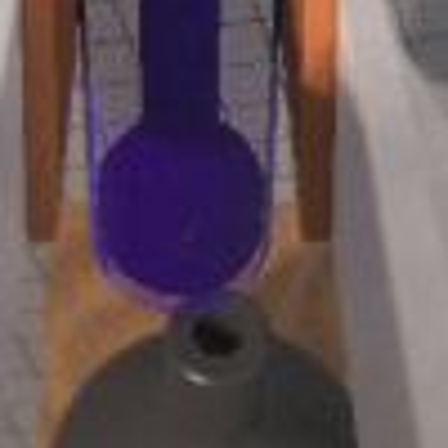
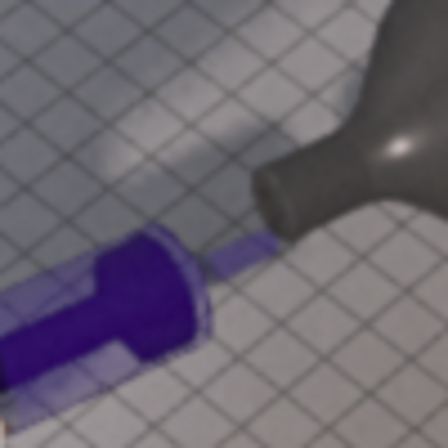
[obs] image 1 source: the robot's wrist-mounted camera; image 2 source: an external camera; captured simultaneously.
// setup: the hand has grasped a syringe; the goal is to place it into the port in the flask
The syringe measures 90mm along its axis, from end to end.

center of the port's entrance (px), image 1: [218, 332]
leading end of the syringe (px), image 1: [181, 304]
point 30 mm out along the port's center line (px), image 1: [222, 153]
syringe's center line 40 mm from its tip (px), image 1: [180, 66]
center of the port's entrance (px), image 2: [270, 206]
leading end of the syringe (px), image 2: [270, 241]
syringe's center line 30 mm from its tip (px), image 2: [68, 334]
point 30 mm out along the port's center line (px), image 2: [68, 304]
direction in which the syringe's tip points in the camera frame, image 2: [0.85, -0.40, 0.35]
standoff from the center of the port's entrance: 2.3 mm
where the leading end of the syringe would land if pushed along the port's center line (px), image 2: [285, 233]
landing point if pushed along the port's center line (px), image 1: [181, 317]
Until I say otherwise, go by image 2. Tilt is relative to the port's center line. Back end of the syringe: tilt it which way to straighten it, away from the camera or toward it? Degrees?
Away from the camera, 2°
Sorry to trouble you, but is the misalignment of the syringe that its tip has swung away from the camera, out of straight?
Yes
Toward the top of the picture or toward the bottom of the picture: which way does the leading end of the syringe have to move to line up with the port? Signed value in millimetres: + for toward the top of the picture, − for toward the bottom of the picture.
+3.9
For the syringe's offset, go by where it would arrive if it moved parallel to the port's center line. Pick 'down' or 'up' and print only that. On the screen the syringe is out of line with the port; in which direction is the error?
down
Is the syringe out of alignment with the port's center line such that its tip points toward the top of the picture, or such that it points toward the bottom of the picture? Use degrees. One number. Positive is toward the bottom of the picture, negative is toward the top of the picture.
+1
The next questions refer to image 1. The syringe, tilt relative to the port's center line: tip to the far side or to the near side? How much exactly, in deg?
far side, 2 degrees
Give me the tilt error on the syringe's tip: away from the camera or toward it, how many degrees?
Away from the camera, 2°
